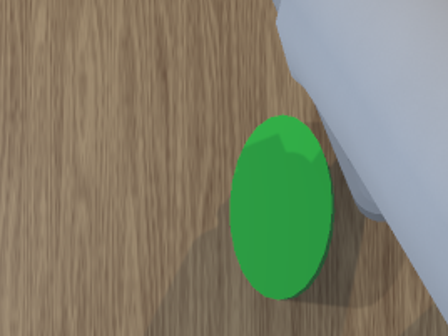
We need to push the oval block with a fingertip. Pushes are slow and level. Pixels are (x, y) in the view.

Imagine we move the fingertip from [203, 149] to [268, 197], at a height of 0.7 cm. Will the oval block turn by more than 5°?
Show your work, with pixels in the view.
In the view, it goes mostly right.
The center of mass is at [283, 208].
The push's line passes through the center of mass.
Pushing right, through the center of mass, slides it with almost no turn.
Answer: No
